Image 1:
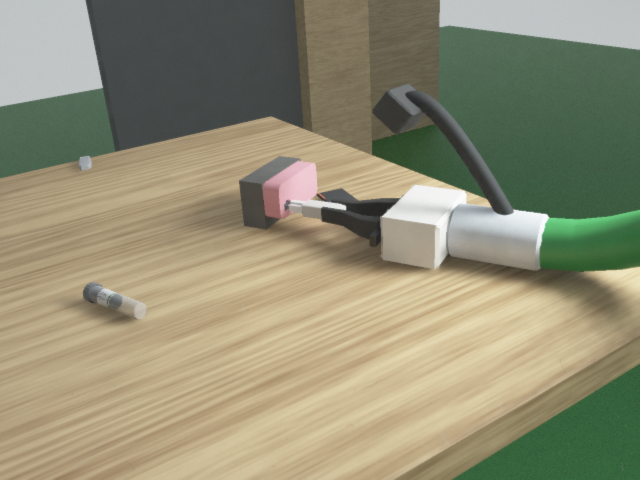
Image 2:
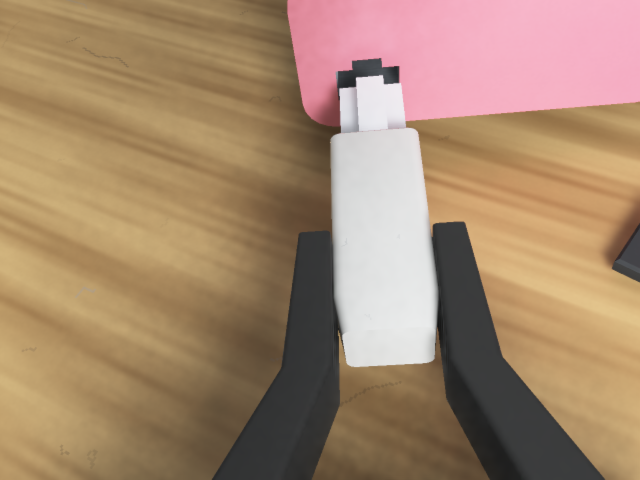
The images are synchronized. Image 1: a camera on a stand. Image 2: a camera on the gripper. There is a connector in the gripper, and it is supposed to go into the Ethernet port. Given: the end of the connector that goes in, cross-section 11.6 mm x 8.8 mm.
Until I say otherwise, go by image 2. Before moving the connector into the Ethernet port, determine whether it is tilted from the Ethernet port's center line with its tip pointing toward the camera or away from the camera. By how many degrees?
away, 0.2°
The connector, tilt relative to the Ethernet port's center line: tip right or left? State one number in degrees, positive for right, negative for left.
-0.2
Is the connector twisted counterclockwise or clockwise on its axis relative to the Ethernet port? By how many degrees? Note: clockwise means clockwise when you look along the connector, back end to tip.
0.0°
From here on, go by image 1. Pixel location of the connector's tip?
[291, 206]
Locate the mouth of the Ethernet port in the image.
[287, 205]
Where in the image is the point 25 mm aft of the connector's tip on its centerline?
[314, 209]
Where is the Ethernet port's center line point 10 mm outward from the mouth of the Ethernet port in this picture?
[296, 206]
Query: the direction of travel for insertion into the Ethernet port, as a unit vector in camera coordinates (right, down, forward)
[-0.88, -0.15, 0.44]
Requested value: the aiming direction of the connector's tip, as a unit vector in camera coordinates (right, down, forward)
[-0.89, -0.15, 0.44]
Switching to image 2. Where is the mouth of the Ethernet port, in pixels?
[368, 83]
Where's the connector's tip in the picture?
[370, 98]
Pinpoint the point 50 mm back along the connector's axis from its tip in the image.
[387, 322]
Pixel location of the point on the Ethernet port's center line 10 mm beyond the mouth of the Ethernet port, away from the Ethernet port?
[370, 118]
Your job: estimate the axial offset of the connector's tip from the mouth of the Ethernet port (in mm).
4.5 mm
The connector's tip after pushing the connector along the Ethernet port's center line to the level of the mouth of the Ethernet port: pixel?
[369, 83]
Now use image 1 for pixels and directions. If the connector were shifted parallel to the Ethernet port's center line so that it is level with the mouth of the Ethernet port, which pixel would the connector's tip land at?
[287, 205]
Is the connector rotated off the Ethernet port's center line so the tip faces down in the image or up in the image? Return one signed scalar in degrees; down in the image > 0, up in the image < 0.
0.3
